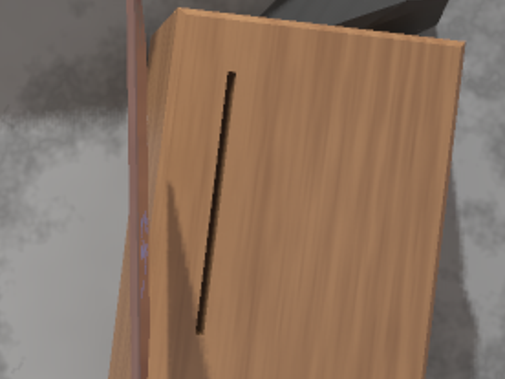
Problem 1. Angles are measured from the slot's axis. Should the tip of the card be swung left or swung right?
It should be swung left.
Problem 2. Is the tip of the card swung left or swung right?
It's swung right.
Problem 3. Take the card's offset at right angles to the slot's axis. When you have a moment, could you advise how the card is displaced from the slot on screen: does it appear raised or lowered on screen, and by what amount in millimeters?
Raised, 2.8 mm
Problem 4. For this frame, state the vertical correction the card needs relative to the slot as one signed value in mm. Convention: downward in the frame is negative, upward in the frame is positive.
-2.8 mm
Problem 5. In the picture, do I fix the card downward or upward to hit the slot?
Fix it downward in the picture.
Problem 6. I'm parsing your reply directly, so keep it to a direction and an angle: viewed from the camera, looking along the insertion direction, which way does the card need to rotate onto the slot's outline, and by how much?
clockwise 7.8°
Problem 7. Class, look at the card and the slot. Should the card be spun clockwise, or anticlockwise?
clockwise
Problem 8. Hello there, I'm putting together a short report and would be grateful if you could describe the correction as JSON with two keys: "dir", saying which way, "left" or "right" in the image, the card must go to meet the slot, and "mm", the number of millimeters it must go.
{"dir": "right", "mm": 16.3}
